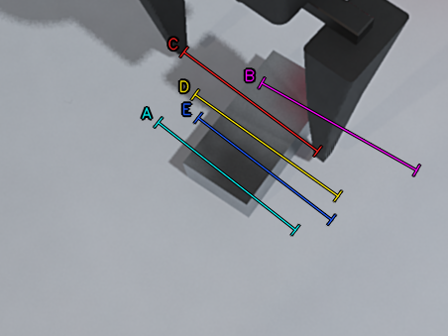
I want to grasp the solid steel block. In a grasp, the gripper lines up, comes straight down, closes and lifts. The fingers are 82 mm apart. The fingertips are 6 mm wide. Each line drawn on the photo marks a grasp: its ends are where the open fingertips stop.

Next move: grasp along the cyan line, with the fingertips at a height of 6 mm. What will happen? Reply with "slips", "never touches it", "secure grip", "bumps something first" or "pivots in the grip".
secure grip
